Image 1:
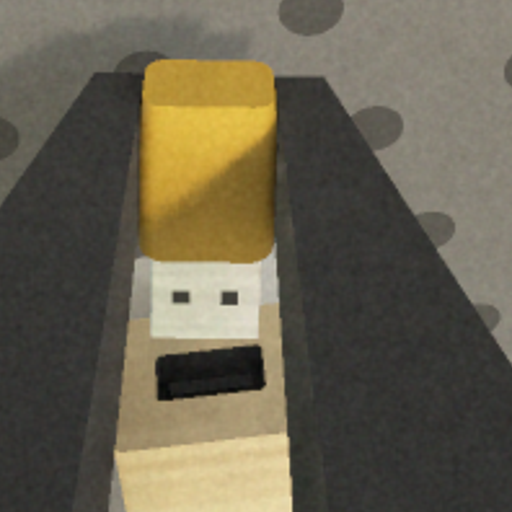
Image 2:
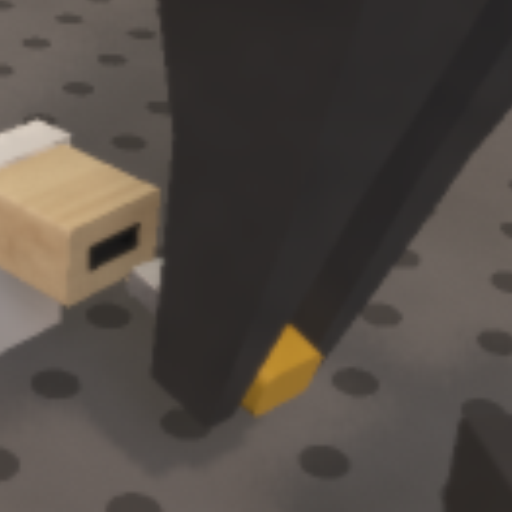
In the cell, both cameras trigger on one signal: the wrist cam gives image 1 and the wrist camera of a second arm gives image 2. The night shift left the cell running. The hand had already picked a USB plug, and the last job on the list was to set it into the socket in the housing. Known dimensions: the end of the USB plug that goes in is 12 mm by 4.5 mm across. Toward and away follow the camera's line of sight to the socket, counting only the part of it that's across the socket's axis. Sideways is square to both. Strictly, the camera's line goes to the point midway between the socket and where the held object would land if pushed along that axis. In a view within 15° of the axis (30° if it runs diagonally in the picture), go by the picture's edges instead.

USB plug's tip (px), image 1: (204, 323)
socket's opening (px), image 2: (114, 247)
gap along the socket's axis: 9 mm
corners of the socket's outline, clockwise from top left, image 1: (155, 356), (261, 343), (266, 389), (156, 402)
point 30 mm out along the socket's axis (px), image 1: (188, 192)
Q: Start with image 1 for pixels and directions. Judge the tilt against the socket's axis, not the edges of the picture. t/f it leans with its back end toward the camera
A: false
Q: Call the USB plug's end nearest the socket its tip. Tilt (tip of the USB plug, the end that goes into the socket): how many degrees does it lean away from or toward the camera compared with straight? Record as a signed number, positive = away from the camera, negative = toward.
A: -11°
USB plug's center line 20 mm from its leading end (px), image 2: (239, 342)
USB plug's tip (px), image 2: (154, 268)
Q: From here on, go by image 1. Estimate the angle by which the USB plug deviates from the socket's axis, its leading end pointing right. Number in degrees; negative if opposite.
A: -6
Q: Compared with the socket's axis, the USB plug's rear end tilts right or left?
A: right
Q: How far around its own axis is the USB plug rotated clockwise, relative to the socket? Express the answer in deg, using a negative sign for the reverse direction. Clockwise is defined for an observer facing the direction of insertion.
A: +4
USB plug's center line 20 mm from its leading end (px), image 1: (207, 170)
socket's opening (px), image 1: (209, 372)
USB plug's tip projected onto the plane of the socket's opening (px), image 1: (210, 372)
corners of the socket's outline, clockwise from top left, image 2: (88, 246), (140, 221), (137, 247), (86, 273)
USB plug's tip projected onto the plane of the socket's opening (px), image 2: (113, 247)
